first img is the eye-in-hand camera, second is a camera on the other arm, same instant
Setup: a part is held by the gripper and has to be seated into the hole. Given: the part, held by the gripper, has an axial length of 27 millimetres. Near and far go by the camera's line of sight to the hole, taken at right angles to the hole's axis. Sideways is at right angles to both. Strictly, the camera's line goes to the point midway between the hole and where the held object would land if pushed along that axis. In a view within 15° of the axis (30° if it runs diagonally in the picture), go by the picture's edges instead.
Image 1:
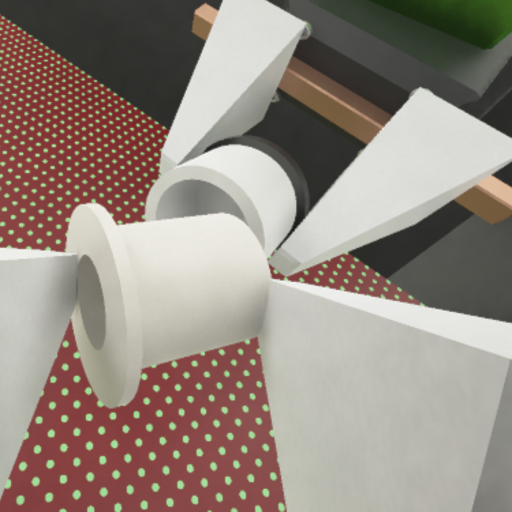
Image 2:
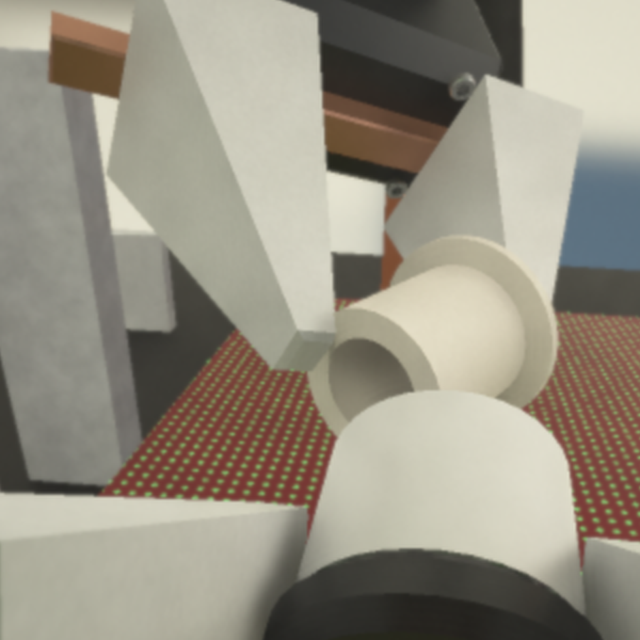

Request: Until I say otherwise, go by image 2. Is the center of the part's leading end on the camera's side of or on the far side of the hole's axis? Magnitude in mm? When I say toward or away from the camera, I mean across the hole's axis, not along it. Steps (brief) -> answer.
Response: Image 2: leading end at (369, 390), hole at (447, 481)
Image 1: leading end at (228, 274), hole at (199, 229)
Let g be the gap along the axis, d the offset away from image 2's camera, and s the offset to the right in image 2
s ≈ -11.6 mm
In image 2 it looks 11.1 mm out along the axis: 0.74 g - 0.67 d - 0.07 s = 11.1
In image 1 it looks 0.8 mm out along the axis: 0.6 g + 0.75 d + 0.28 s = 0.8
Solving: g = 10.9 mm, d = -3.3 mm
=> 3.3 mm to the camera's side
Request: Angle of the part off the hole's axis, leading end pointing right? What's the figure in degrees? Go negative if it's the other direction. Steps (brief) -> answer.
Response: Leading end at (369, 390)
20 mm back along its center line: (447, 342)
If it were straight, that would be at (389, 310)
The difference has a component of 62.3 px right
At about 6.36 px/mm, that's 62.3 / 6.36 = 9.8 mm
Its tail end leans asin(9.8 / 20) = 29° that way, so its leading end points left
=> -29
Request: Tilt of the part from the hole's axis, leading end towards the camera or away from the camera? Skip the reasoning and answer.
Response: Towards
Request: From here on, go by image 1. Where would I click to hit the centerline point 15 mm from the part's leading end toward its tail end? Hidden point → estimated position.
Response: (155, 288)
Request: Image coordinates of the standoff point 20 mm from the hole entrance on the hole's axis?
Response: (146, 269)
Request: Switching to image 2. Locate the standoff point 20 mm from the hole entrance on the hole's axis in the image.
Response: (455, 381)
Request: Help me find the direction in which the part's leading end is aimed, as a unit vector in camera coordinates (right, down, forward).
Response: [-0.59, 0.37, -0.72]
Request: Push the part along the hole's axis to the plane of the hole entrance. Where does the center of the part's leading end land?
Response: (355, 447)
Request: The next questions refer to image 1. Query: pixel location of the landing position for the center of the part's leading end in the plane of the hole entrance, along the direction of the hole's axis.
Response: (251, 251)
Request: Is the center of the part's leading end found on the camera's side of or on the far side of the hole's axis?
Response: Camera's side
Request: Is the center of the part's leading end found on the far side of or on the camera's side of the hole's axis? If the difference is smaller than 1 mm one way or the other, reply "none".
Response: Camera's side
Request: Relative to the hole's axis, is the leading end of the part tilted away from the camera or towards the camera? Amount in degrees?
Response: 16° towards
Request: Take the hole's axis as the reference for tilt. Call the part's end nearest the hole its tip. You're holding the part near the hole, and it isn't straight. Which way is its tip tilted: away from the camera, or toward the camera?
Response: toward
